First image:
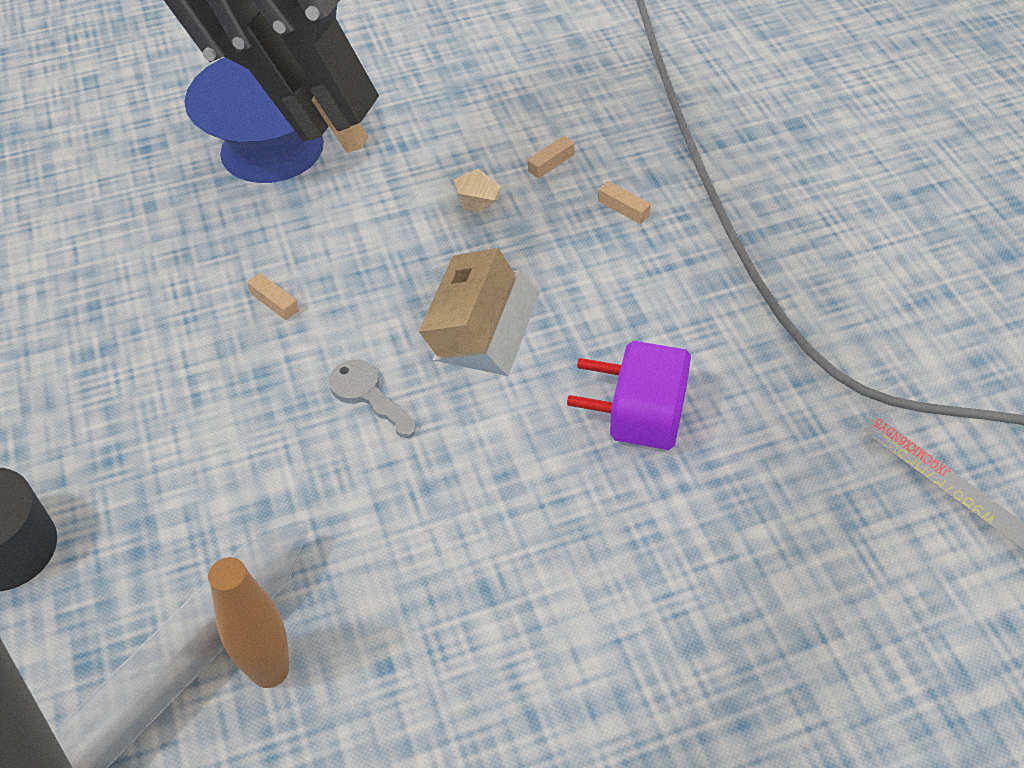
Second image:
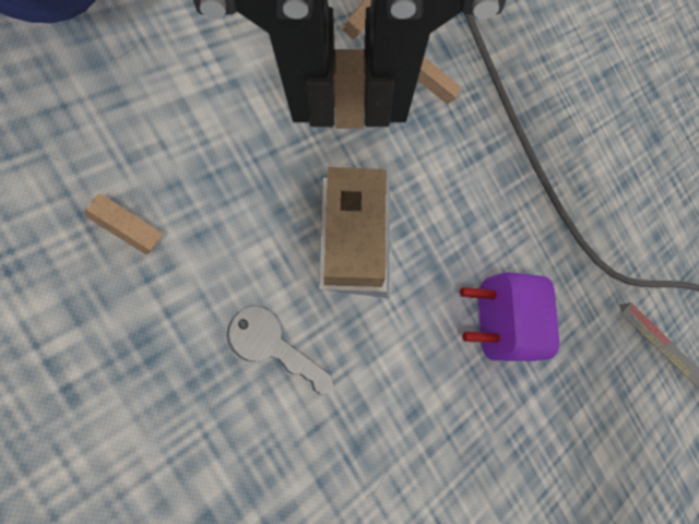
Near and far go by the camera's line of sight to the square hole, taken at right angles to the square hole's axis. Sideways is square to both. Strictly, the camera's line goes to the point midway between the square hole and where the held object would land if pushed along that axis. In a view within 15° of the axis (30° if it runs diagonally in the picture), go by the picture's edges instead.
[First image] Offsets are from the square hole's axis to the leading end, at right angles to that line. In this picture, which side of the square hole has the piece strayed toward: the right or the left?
It has strayed toward the left.
